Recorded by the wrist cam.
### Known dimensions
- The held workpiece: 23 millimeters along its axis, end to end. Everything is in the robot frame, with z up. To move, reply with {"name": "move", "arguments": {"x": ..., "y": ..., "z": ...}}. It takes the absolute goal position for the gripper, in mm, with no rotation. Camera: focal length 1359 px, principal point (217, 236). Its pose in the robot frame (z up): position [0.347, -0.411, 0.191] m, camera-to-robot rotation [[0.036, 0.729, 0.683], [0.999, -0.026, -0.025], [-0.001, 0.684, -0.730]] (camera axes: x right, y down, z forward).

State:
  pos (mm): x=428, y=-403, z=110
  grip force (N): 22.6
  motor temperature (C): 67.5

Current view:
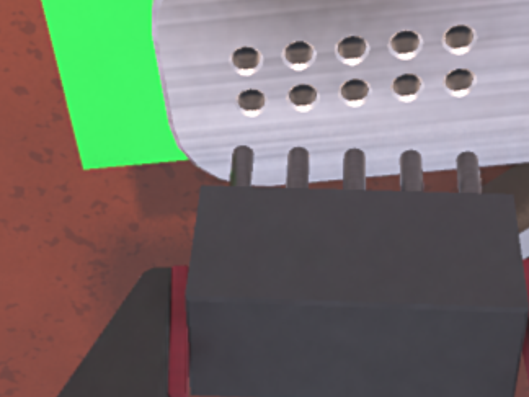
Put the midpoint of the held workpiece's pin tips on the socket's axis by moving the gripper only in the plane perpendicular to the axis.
{"name": "move", "arguments": {"x": 424, "y": -402, "z": 110}}
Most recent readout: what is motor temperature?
67.5 C
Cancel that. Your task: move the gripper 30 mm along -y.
{"name": "move", "arguments": {"x": 428, "y": -433, "z": 110}}
